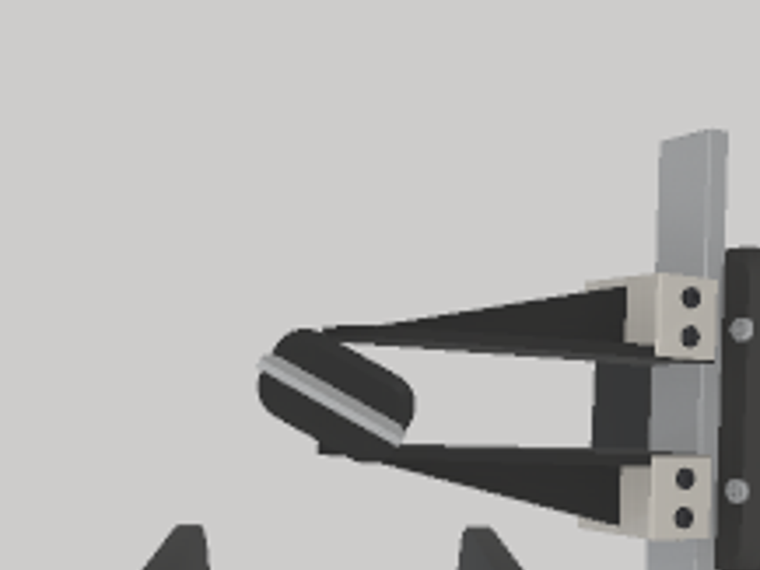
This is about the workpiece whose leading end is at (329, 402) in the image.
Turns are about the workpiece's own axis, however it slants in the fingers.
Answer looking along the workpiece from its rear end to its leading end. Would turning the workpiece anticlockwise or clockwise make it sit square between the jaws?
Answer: Clockwise
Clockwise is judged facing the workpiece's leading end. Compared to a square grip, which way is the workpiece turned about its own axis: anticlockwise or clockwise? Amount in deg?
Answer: Clockwise, 27°
